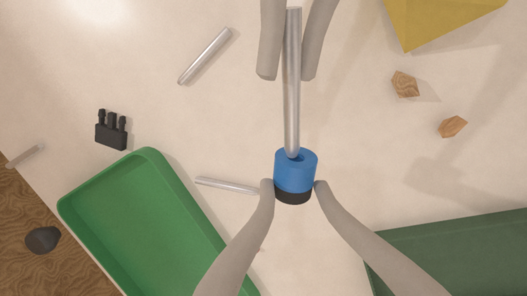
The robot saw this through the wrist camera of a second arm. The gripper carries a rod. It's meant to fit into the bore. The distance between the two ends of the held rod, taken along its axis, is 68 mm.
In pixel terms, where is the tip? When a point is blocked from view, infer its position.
(292, 155)

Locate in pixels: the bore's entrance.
(296, 156)

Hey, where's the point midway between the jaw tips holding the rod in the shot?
(286, 79)

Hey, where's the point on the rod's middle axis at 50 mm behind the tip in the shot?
(291, 57)

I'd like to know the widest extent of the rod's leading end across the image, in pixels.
10 px

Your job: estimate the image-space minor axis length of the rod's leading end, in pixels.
6 px

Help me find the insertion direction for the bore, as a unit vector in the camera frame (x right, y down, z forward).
[-0.05, 0.86, 0.50]

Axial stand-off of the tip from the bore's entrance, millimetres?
2 mm

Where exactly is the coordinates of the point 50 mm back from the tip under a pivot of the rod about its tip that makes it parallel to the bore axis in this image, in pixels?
(304, 54)

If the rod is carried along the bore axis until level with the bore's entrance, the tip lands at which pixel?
(291, 157)

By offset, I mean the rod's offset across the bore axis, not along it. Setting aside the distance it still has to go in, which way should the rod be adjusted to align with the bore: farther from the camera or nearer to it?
Farther

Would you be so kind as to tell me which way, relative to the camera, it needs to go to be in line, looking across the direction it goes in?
Away from the camera

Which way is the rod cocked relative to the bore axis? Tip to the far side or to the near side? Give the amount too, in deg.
far side, 6.4 degrees

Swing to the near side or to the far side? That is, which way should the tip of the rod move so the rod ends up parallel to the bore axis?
near side

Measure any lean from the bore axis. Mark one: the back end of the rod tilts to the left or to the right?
left

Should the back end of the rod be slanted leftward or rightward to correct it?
It should be slanted rightward.

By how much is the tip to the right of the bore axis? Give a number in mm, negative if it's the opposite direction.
-2
